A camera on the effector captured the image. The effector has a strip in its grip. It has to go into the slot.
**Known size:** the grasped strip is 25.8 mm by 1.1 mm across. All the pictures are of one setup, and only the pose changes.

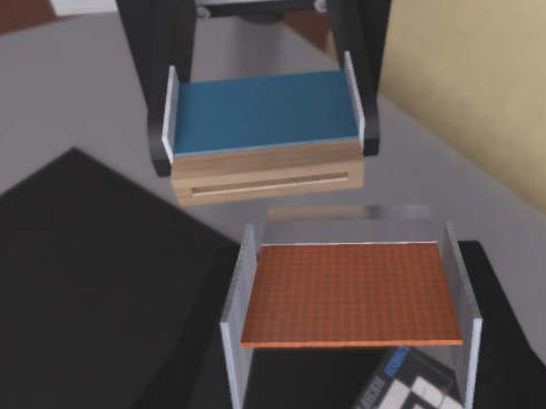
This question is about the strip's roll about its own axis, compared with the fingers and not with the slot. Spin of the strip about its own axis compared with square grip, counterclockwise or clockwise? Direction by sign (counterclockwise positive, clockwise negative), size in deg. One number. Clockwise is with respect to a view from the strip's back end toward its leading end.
0
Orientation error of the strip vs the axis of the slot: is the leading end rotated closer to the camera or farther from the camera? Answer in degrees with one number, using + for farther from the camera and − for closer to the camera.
24
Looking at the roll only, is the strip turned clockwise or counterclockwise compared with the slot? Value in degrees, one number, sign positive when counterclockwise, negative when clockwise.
0
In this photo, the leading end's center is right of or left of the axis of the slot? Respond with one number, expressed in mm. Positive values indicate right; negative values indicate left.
12.3
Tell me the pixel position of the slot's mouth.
[270, 183]

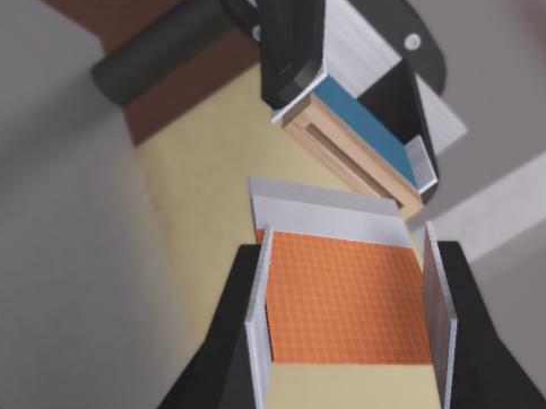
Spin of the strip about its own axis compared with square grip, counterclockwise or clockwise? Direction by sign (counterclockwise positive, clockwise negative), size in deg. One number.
-27
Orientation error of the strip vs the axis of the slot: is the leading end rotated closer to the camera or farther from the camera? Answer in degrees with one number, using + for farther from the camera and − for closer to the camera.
-13
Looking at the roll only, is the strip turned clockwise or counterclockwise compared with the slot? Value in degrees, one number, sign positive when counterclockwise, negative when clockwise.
23
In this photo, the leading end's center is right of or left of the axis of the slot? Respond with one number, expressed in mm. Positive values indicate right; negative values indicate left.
-5.7
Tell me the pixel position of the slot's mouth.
[356, 170]

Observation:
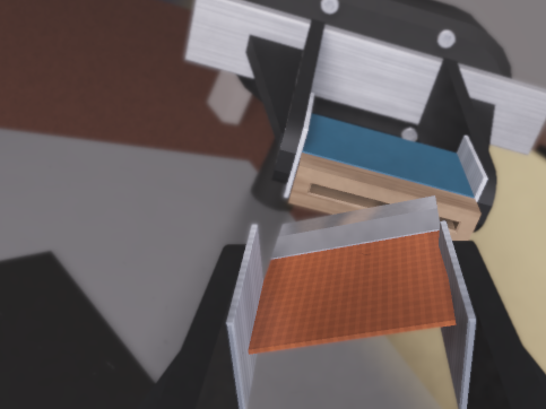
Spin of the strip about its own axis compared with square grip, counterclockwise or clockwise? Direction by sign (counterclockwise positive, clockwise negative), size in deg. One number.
13
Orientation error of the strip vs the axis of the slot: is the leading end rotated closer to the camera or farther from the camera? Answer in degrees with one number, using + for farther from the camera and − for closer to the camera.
3
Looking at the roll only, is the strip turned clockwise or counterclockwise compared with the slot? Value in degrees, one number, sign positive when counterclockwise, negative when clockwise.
31
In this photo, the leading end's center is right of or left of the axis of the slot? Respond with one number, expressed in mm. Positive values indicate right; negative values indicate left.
-4.6
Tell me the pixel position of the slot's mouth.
[384, 208]
